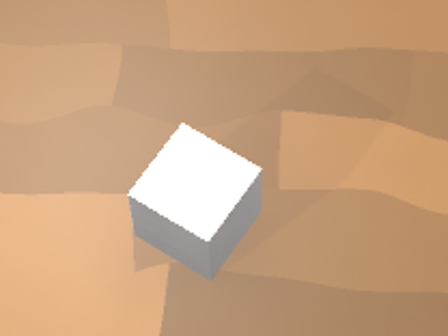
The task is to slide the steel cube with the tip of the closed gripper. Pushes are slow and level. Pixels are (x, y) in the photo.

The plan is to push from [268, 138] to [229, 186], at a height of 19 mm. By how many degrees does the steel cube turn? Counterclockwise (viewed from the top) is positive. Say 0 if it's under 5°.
-12
